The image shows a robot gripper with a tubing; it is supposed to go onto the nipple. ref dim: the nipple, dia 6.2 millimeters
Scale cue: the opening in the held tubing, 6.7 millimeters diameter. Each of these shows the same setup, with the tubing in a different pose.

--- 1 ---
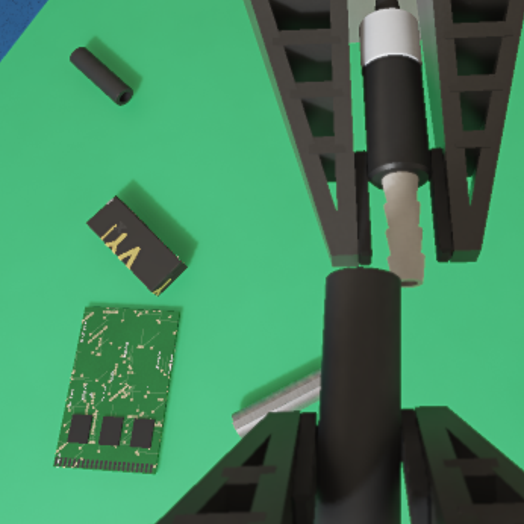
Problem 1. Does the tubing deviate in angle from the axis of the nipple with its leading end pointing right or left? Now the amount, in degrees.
4 degrees right
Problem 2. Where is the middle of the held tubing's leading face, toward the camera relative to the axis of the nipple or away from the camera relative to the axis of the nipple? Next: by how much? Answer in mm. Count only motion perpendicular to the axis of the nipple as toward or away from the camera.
9.8 mm toward
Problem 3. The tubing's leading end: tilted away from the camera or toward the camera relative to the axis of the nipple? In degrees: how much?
1 degree away
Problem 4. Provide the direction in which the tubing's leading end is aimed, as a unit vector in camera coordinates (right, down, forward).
[0.04, -0.89, 0.45]

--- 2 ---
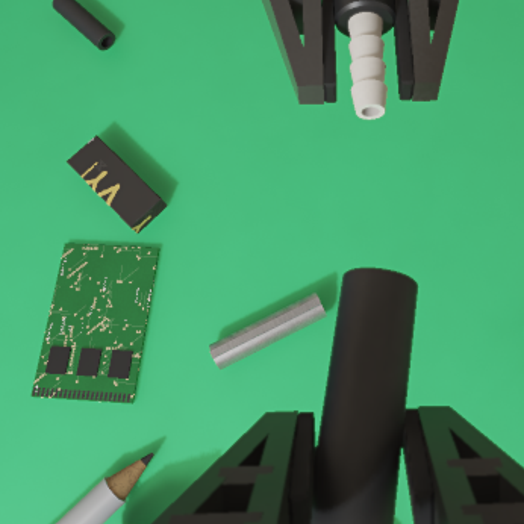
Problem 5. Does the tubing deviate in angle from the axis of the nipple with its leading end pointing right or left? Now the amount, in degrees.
10 degrees right
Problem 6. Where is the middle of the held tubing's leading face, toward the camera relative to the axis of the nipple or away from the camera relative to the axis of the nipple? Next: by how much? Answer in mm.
1.6 mm toward
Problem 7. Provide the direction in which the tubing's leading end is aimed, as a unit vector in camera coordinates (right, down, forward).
[0.15, -0.89, 0.43]

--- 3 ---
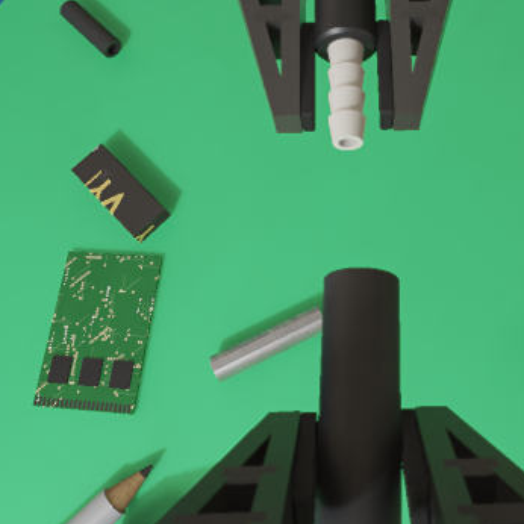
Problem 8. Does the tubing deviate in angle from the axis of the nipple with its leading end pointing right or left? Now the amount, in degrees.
2 degrees right
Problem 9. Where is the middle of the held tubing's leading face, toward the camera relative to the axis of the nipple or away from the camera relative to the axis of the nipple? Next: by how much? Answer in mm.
0.5 mm toward
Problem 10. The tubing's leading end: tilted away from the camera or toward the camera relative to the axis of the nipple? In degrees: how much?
0 degrees
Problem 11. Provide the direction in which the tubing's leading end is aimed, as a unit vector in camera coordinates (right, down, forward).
[0.03, -0.90, 0.44]

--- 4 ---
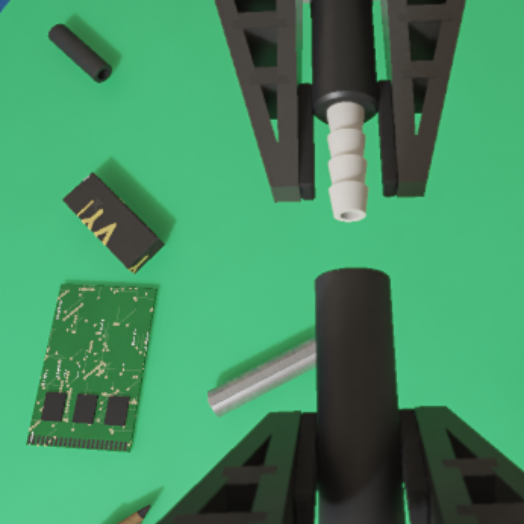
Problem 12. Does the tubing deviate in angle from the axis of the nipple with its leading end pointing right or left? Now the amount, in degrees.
0 degrees
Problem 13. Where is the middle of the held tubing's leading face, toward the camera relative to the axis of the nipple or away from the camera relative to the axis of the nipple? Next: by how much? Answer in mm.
0.0 mm
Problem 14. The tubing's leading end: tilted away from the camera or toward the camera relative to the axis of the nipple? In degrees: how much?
0 degrees
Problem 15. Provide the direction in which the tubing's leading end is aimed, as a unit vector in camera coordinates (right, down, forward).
[-0.03, -0.90, 0.44]

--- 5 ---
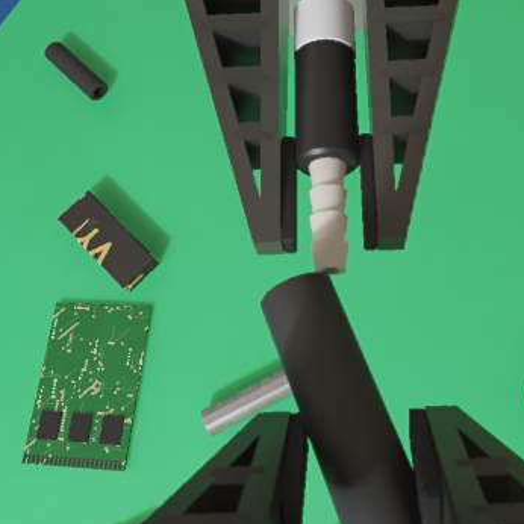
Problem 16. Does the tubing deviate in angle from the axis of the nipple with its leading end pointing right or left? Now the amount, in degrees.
20 degrees left
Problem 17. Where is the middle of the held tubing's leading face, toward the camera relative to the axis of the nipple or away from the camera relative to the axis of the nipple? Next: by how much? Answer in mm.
4.2 mm toward
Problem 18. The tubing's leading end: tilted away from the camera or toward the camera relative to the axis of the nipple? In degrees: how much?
6 degrees away
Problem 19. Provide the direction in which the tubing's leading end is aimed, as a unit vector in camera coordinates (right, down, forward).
[-0.38, -0.79, 0.49]

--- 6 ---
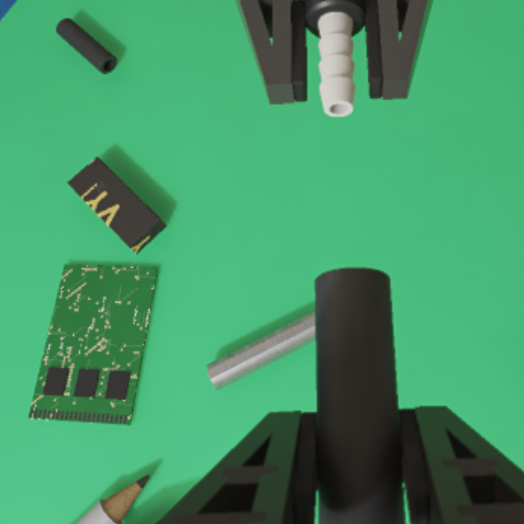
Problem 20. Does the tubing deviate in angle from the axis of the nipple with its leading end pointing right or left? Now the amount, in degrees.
0 degrees
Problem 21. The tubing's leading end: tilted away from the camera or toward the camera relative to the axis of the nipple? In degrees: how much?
2 degrees toward
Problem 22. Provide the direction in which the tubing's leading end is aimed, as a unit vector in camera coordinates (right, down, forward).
[-0.03, -0.90, 0.44]

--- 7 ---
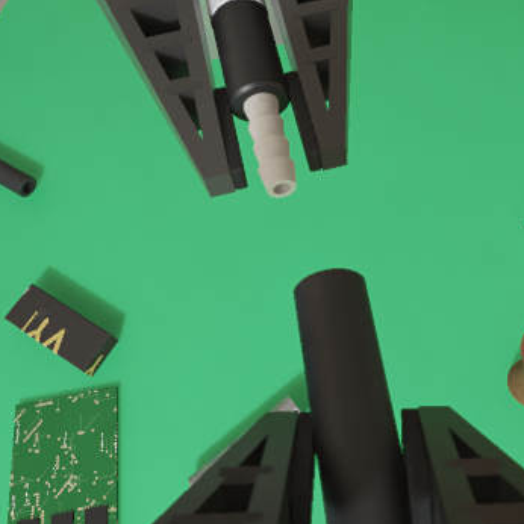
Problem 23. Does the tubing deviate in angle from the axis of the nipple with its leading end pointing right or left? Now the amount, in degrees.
4 degrees right
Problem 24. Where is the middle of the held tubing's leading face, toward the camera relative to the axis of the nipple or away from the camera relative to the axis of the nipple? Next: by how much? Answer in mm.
1.6 mm away
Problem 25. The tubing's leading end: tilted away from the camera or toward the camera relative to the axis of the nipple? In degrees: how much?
4 degrees away
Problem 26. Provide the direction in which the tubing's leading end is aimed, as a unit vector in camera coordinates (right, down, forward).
[-0.17, -0.78, 0.61]

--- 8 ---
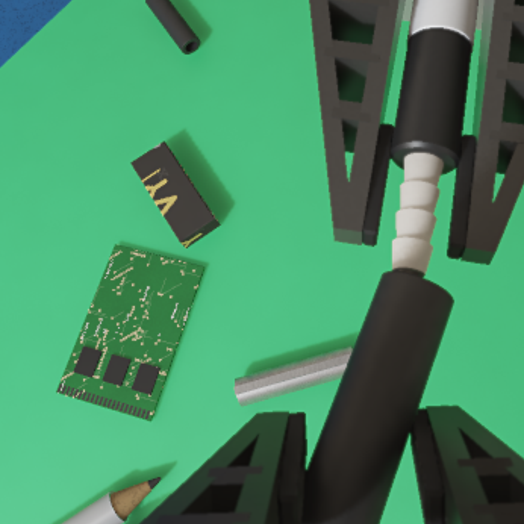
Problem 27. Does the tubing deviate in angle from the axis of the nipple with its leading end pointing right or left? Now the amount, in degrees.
12 degrees right
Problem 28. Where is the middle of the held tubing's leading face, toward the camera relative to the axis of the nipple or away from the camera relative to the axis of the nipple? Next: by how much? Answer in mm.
0.3 mm toward
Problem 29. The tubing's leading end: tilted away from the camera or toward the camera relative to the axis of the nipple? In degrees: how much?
0 degrees
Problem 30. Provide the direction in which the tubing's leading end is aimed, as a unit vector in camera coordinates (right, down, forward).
[0.37, -0.85, 0.38]
